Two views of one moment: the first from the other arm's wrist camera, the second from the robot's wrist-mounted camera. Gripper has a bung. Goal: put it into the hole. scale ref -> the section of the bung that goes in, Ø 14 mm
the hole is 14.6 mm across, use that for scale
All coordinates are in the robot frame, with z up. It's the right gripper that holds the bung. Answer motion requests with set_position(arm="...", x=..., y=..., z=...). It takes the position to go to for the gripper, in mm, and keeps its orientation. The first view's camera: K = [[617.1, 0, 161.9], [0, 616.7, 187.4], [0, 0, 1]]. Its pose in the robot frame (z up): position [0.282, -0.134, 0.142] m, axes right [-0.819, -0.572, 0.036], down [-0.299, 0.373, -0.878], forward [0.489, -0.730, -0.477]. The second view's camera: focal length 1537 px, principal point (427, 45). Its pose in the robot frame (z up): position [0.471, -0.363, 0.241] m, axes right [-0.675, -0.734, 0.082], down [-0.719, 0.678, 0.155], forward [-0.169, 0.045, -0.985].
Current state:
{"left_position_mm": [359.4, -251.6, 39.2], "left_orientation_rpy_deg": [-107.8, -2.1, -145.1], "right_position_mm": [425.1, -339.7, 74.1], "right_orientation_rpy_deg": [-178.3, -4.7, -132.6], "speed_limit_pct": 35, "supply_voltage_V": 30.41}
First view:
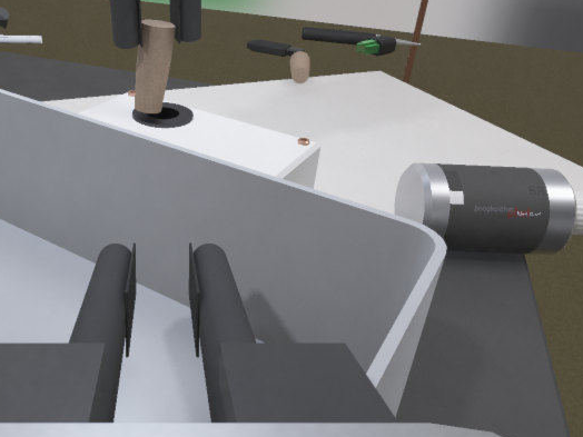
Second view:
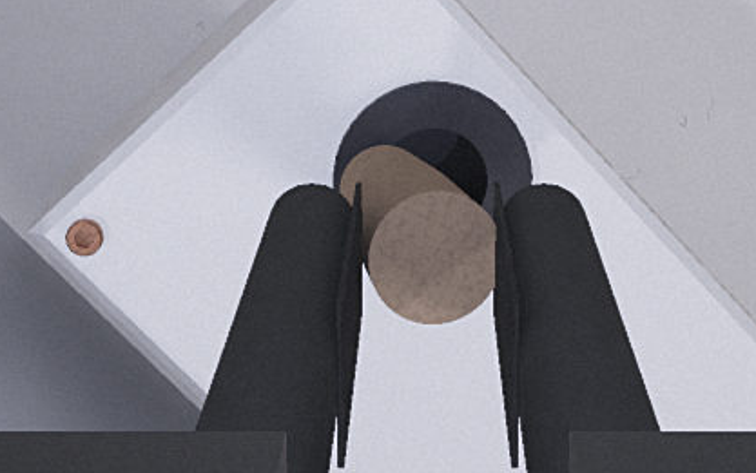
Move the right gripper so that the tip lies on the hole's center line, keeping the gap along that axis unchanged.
set_position(arm="right", x=420.7, y=-344.9, z=74.1)
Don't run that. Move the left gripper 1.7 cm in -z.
set_position(arm="left", x=359.4, y=-251.6, z=22.2)
